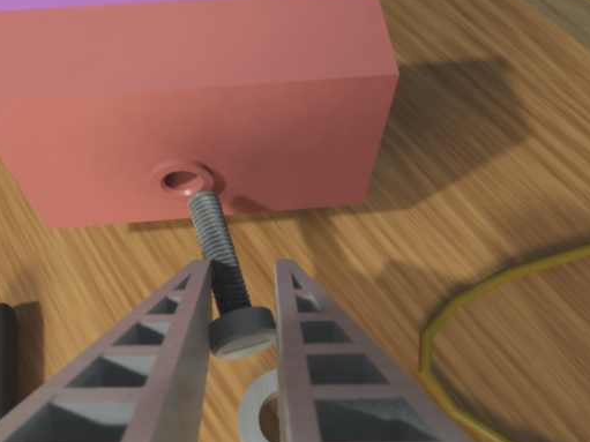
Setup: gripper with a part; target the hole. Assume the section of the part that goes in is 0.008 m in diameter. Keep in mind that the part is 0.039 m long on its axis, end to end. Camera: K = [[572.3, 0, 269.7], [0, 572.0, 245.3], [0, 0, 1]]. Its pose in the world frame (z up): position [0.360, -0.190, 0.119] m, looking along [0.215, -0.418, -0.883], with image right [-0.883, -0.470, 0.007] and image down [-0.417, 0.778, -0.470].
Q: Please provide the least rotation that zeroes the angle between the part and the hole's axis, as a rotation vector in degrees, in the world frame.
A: [0, 0, -11]
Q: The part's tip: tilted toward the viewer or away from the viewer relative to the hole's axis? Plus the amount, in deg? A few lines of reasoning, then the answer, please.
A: If it were straight, the part would be seen about 57° from end-on
It's seen about 57° from end-on
Its tail end leans 57 - 57 = 0°
Final answer: 0°
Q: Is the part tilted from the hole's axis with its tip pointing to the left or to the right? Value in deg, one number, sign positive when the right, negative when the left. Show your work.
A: Tip at (202, 200)
30 mm back along its center line: (234, 308)
If it were straight, that would be at (208, 312)
The difference has a component of 26.4 px to the right
At about 4.48 px/mm, that's 26.4 / 4.48 = 5.9 mm
Its tail end leans asin(5.9 / 30) = 11° that way, so its tip points to the left
Final answer: -11
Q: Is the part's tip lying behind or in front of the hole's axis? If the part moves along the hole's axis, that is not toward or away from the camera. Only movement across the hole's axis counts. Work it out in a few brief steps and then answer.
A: Tip at (202, 200), hole at (182, 183)
Gap along the axis ≈ 3.1 mm
Pushed straight in, it lands at (202, 189)
Its miss has a component of 6.6 px away from the viewer
Scale that way ≈ 2.29 px/mm
Offset = 6.6 / 2.29 = 2.9 mm
Final answer: Behind
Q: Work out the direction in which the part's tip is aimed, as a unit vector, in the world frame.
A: [0.71, -0.71, 0.00]
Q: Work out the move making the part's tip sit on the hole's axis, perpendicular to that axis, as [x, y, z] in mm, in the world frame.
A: [3.9, 2.6, 3.3]
